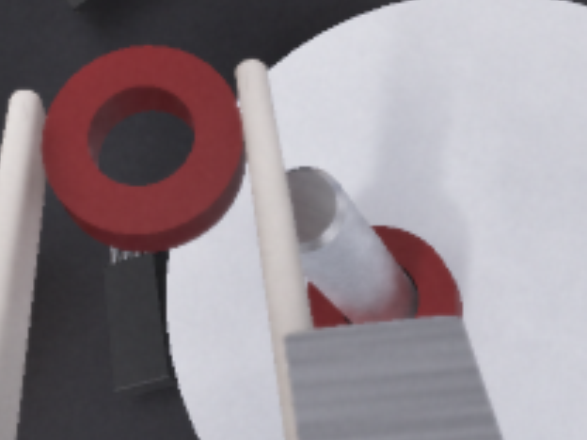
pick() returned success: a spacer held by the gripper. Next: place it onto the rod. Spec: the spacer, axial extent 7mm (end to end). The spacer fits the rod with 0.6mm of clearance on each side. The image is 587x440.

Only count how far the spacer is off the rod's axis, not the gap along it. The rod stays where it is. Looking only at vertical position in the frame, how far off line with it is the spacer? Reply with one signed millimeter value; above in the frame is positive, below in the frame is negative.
+3.6 mm
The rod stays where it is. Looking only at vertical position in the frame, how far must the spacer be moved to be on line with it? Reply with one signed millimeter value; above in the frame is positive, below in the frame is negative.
-3.6 mm
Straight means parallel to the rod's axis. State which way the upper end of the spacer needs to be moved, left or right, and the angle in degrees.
Left, 16.6 degrees
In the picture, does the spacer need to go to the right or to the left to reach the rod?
It needs to go to the right.
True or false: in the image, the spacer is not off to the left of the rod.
False
